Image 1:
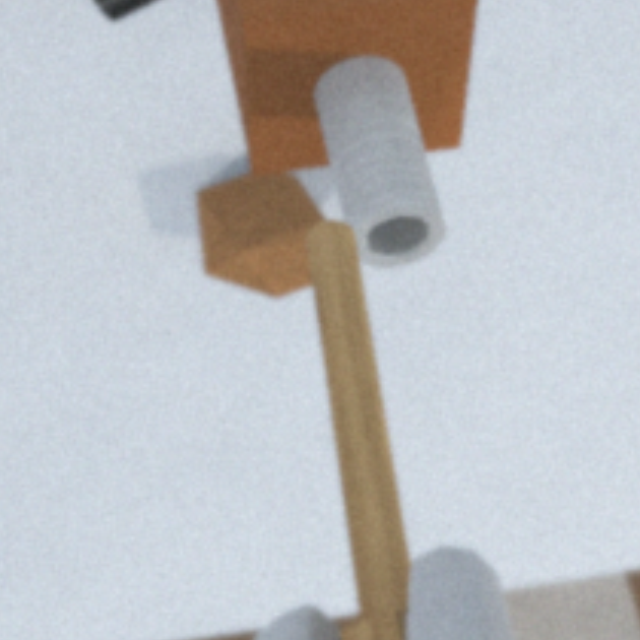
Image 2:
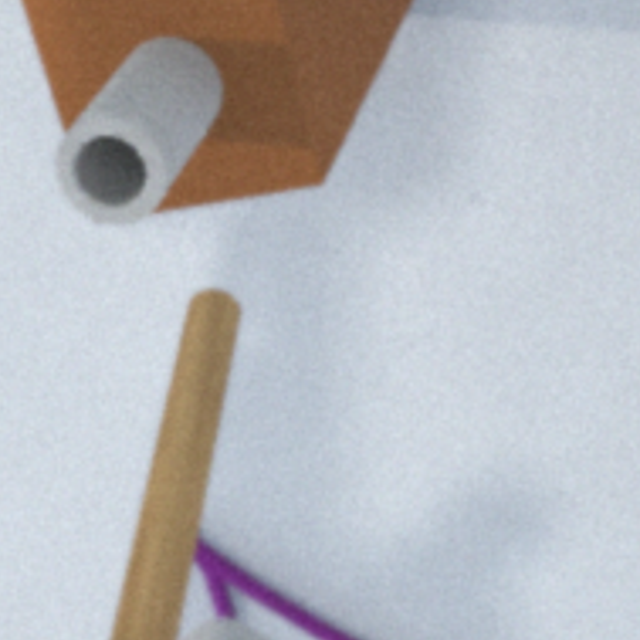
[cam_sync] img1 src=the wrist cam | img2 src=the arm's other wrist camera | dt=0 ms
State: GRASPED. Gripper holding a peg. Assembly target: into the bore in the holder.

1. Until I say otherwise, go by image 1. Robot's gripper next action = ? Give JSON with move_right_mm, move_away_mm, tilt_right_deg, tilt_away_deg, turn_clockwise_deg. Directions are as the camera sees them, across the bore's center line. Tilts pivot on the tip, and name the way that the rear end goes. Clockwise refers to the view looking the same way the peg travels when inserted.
{"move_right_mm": 6.5, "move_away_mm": 12.7, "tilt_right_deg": 3, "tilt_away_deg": 10, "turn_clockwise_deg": 0}
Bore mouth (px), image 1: (398, 238)
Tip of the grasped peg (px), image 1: (330, 238)
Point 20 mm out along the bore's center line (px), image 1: (439, 399)
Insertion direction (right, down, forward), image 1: [-0.20, -0.85, 0.48]
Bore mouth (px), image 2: (109, 172)
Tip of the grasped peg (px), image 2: (214, 311)
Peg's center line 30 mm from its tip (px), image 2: (163, 547)
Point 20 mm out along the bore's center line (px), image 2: (36, 271)
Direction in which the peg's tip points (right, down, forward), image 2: [0.15, -0.67, 0.73]
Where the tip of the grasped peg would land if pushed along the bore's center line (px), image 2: (234, 274)
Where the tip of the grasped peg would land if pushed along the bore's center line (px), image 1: (316, 179)
